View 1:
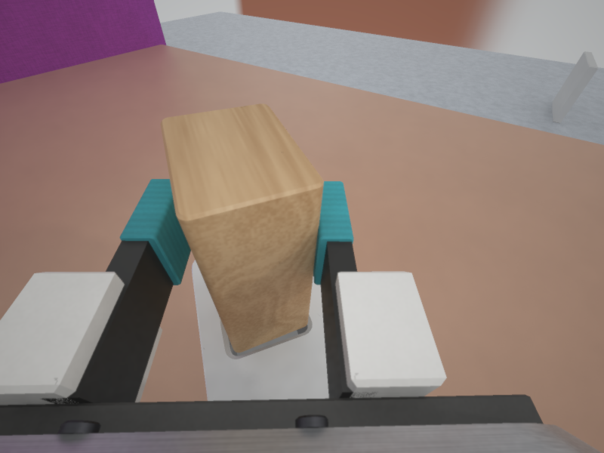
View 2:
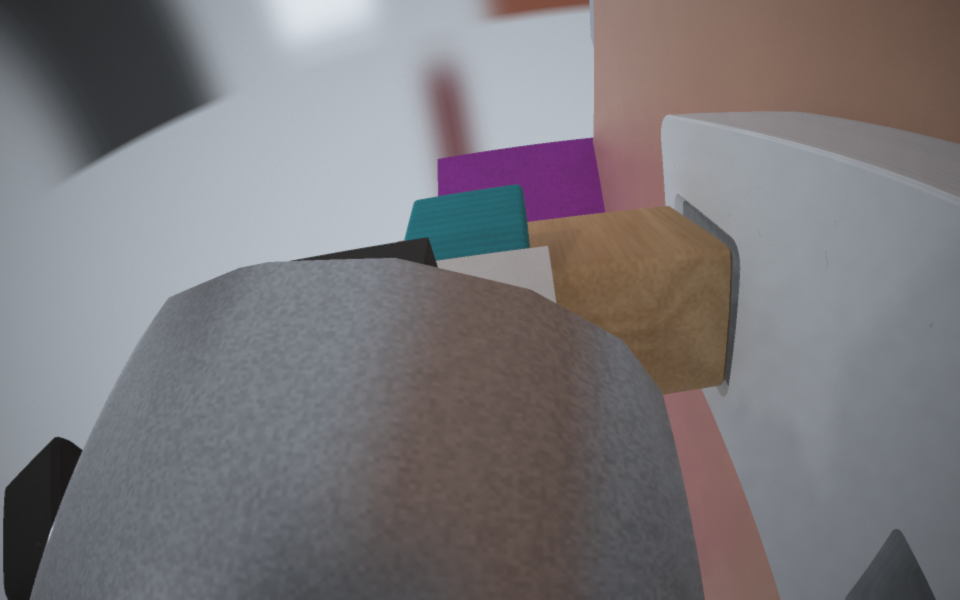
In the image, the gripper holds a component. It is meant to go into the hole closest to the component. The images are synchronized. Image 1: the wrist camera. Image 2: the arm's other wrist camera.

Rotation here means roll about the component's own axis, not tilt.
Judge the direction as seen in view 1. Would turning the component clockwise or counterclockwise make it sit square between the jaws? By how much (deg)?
clockwise, 22°
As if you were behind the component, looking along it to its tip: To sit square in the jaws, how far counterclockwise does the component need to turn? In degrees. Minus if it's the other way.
-22
